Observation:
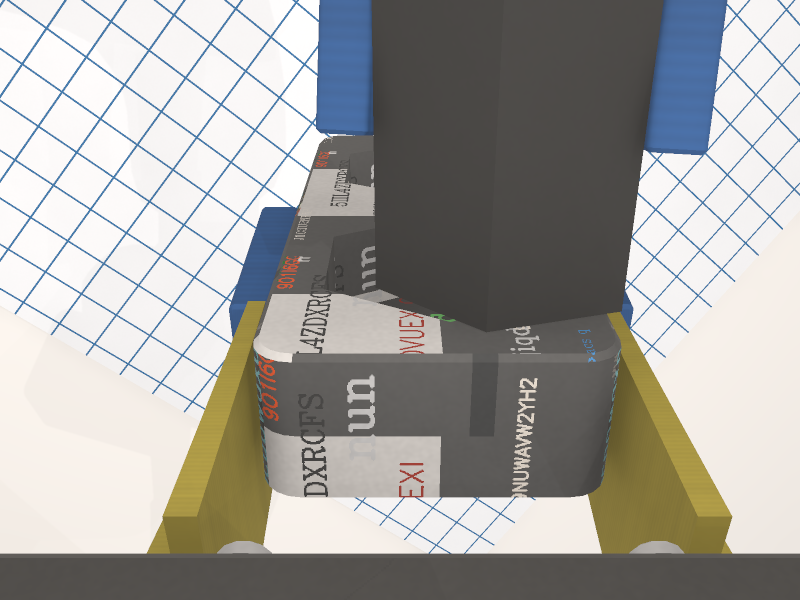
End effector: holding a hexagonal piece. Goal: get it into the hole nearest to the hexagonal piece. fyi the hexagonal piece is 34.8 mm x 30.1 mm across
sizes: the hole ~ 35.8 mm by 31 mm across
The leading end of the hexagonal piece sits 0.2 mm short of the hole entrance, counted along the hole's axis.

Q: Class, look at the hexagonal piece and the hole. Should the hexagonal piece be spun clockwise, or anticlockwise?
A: anticlockwise
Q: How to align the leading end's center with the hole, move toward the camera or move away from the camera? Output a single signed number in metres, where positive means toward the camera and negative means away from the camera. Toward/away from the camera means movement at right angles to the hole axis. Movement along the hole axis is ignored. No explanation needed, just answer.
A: -0.003
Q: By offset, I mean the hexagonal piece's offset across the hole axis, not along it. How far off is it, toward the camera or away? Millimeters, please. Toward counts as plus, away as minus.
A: +3 mm
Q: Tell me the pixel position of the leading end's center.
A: [502, 271]
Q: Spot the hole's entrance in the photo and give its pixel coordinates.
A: [443, 260]
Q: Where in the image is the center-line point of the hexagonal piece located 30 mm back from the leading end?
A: [517, 34]
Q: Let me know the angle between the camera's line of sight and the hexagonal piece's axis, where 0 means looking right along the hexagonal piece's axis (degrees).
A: 66.1 degrees
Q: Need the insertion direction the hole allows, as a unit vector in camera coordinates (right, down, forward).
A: [0.00, 0.90, 0.44]
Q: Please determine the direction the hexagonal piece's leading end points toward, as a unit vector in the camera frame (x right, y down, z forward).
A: [0.00, 0.90, 0.44]
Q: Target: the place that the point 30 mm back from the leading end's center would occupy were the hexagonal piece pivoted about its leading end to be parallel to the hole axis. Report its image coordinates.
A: [517, 34]
